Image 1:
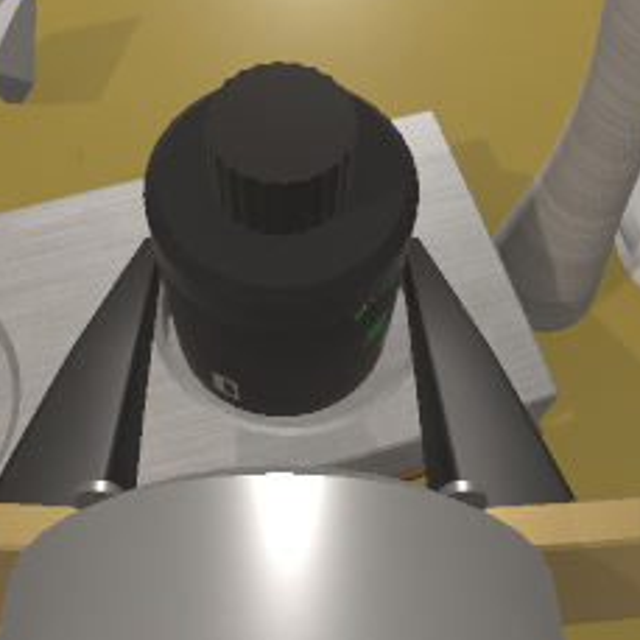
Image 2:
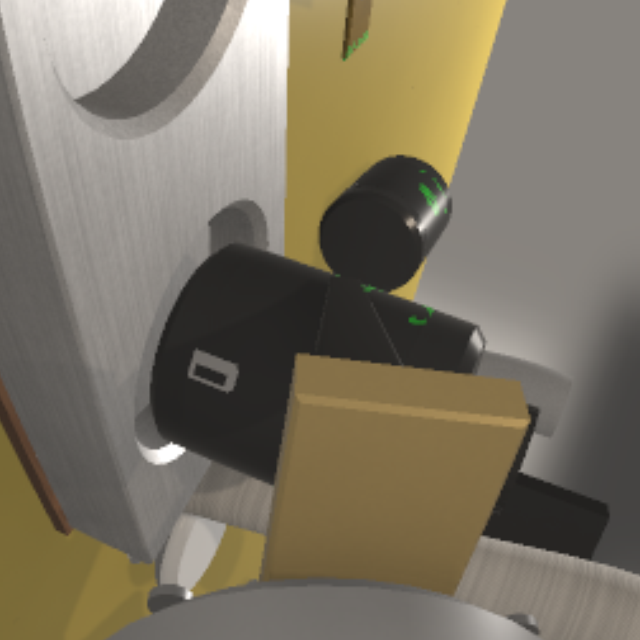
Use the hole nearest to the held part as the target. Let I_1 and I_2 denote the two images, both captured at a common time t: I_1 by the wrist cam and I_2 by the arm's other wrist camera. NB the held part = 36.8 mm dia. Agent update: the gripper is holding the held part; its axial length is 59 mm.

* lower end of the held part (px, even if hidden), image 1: (282, 320)
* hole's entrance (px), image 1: (290, 300)
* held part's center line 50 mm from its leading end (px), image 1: (281, 159)
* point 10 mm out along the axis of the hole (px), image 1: (290, 274)
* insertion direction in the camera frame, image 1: [0.00, 0.51, 0.86]
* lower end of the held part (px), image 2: (198, 339)
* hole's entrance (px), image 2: (207, 334)
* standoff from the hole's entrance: 0 mm
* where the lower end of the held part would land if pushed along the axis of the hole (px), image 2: (197, 339)
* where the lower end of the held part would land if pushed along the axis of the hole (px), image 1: (282, 321)

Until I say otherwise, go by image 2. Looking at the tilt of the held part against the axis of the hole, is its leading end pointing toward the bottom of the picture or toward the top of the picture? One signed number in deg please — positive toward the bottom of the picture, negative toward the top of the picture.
0

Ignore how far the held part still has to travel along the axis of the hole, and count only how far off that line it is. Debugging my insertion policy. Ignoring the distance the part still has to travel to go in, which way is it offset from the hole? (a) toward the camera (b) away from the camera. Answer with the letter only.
a

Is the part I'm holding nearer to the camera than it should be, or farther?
It's nearer than it should be.

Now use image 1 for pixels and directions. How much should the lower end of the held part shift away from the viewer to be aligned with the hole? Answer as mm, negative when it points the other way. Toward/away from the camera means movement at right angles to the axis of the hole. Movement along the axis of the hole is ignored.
+4

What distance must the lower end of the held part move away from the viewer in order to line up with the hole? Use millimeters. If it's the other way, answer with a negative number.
+4
